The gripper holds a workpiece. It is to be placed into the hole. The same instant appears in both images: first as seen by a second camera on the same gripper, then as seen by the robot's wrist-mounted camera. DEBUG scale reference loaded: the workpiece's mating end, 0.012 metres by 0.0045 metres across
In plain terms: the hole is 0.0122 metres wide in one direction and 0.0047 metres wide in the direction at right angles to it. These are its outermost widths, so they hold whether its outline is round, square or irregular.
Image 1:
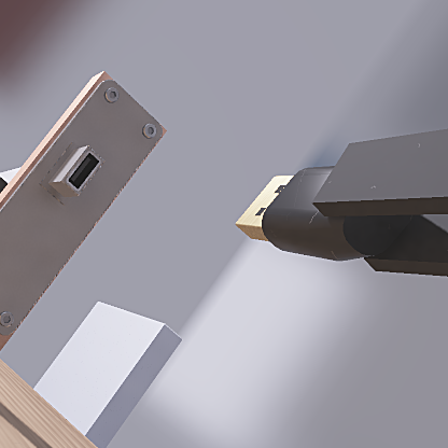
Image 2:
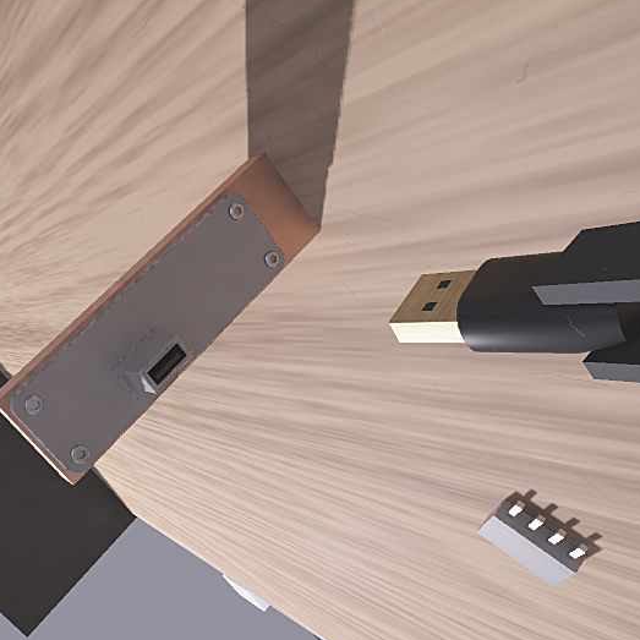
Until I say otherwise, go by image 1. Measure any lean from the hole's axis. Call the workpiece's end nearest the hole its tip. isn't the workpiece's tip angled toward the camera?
no
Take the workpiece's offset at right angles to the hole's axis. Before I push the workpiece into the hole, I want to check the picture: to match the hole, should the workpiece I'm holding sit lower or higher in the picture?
higher
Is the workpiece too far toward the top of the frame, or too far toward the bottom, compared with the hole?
Too far toward the bottom
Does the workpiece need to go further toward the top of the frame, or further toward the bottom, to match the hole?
Further toward the top
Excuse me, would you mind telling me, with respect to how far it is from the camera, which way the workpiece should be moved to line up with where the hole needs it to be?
Farther from the camera
